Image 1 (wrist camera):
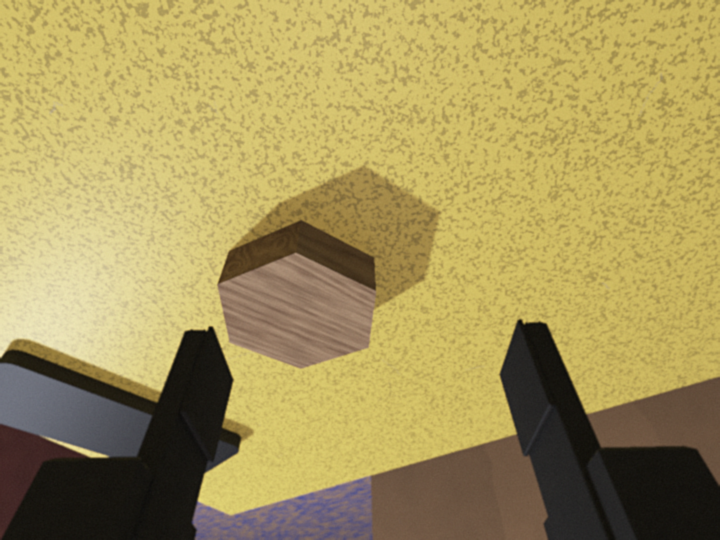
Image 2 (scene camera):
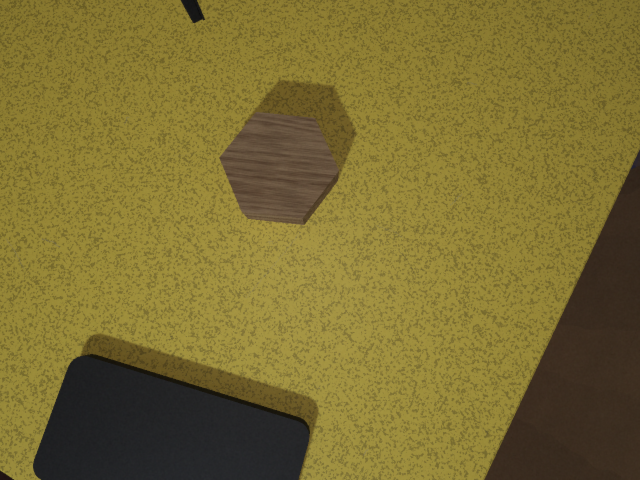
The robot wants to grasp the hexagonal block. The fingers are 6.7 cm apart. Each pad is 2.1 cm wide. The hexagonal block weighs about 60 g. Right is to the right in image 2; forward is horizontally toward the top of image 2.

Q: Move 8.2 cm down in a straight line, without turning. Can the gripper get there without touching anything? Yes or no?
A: Yes
